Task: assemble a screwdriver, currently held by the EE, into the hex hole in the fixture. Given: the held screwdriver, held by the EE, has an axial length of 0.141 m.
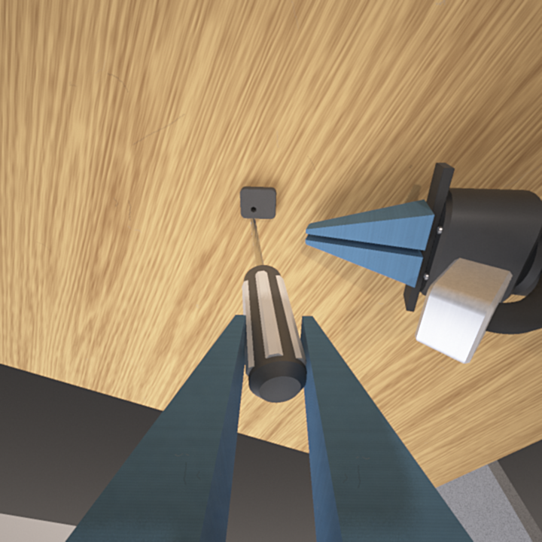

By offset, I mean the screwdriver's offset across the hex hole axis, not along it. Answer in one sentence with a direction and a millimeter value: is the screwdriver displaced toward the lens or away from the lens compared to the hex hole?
It is displaced 1.8 mm away from the lens.
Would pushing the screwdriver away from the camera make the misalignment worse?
Yes
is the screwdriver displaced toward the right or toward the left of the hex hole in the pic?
toward the right
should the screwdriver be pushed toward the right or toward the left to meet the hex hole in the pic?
toward the left
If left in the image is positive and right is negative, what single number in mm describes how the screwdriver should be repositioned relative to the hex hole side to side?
+1.4 mm
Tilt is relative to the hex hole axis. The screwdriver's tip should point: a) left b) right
b
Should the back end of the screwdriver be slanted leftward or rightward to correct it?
It should be slanted leftward.
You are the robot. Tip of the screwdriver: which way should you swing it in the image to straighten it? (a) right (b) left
a
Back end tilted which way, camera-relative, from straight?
Toward the camera.
